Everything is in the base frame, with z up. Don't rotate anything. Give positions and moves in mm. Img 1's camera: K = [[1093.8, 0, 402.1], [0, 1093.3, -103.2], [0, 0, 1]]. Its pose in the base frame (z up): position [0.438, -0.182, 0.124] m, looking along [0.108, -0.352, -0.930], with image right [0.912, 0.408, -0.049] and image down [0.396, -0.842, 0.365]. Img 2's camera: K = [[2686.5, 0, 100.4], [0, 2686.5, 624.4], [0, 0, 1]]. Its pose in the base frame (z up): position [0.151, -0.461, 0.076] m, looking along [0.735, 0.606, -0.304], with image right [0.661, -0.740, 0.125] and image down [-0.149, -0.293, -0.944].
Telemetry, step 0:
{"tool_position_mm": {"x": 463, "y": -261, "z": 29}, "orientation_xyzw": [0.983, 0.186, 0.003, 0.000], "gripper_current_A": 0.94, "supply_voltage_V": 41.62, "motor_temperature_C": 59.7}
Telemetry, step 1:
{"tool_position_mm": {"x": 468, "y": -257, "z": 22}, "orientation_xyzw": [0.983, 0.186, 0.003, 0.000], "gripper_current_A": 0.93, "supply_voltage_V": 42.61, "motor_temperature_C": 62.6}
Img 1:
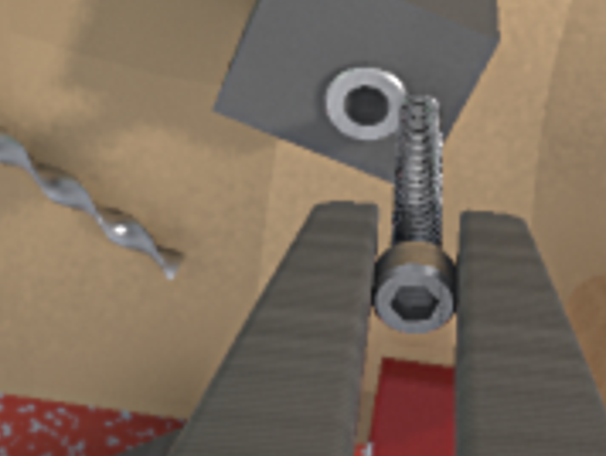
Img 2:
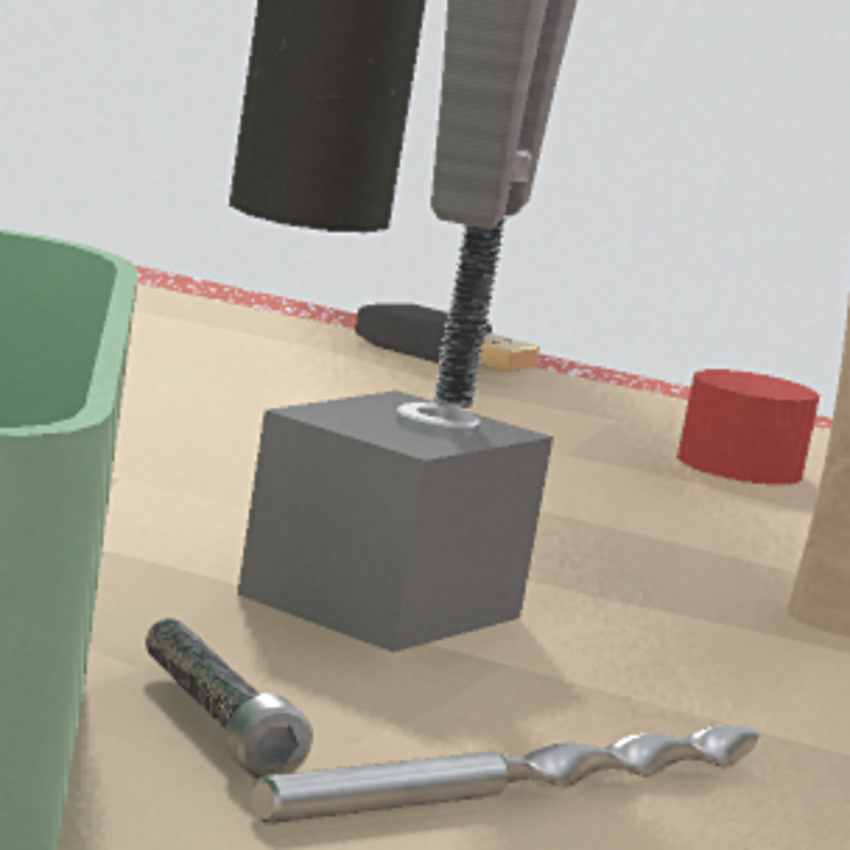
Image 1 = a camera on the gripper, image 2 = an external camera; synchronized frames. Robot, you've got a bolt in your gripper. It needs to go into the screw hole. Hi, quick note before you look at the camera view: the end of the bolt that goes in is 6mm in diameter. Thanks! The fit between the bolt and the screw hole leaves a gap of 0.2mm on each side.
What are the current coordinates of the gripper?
{"x": 468, "y": -257, "z": 22}
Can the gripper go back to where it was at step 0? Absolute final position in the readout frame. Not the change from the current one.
{"x": 463, "y": -261, "z": 29}
